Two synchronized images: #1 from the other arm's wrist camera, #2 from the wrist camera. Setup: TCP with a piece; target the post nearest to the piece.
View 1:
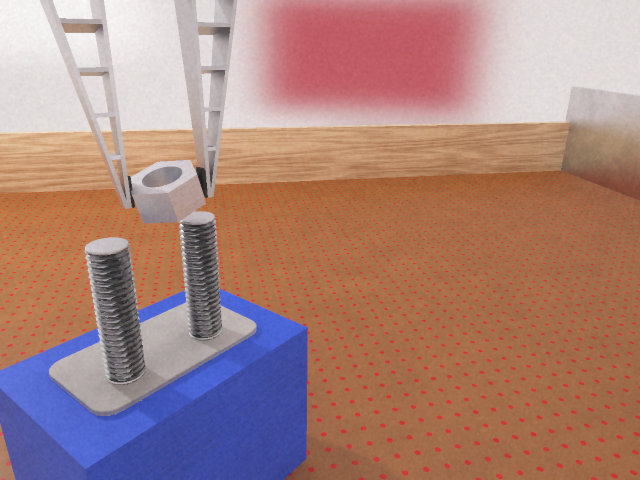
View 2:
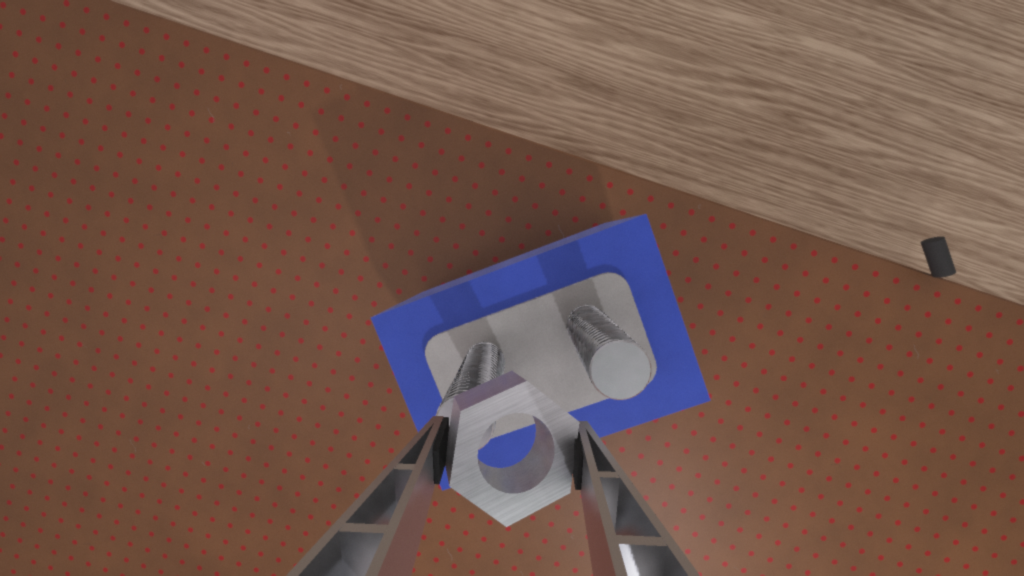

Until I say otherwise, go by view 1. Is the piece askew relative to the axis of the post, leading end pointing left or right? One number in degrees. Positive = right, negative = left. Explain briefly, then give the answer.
Leading end at (172, 205)
20 mm back along its center line: (162, 177)
If it were straight, that would be at (169, 173)
The difference has a component of 7.4 px left
At about 1.73 px/mm, that's 7.4 / 1.73 = 4.3 mm
Its back end leans asin(4.3 / 20) = 12° that way, so its leading end points right
Final answer: 12

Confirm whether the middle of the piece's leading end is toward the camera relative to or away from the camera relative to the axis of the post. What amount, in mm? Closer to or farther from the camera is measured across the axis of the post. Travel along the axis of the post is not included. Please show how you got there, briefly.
View 1: leading end at (172, 205), post at (197, 216)
View 2: leading end at (502, 432), post at (464, 425)
Let g be the gap along the axis, d the offset away from view 1's camera, and s the offset to the right in view 1
s ≈ -14.2 mm
In view 1 it looks 8.1 mm out along the axis: 0.95 g + 0.32 d + 0.01 s = 8.1
In view 2 it looks -1.7 mm out along the axis: 0.44 g + 0.9 d + 0.04 s = -1.7
Solving: g = 10.9 mm, d = -6.6 mm
Final answer: toward, 6.6 mm

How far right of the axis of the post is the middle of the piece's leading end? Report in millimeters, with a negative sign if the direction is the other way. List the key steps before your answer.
Leading end at (172, 205), post at (197, 216)
Gap along the axis ≈ 10.9 mm
Pushed straight on, it lands at (174, 221)
Its miss has a component of 23.1 px left
Scale that way ≈ 1.62 px/mm
Offset = 23.1 / 1.62 = 14.3 mm
Final answer: -14.3

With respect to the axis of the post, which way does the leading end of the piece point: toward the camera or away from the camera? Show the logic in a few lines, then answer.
If it were straight, the piece would be seen about 73° from end-on
It's seen about 61° from end-on
Its back end leans 73 - 61 = 12° toward the camera, so its leading end points away from the camera
Final answer: away

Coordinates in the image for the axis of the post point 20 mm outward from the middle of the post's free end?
(194, 186)

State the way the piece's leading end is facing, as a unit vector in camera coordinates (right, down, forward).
[0.14, 0.79, 0.59]

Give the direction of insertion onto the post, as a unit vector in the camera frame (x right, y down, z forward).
[-0.02, 0.93, 0.37]

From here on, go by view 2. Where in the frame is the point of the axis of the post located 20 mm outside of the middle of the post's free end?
(455, 451)

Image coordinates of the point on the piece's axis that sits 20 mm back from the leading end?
(516, 452)

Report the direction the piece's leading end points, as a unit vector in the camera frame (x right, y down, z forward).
[-0.22, 0.04, 0.97]

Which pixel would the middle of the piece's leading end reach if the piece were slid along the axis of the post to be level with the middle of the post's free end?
(504, 419)

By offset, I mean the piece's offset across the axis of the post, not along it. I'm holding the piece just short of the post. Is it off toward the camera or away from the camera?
It's off toward the camera.

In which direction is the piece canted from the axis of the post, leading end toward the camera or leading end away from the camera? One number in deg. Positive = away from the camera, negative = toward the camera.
12

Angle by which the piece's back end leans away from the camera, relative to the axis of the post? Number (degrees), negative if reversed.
-12
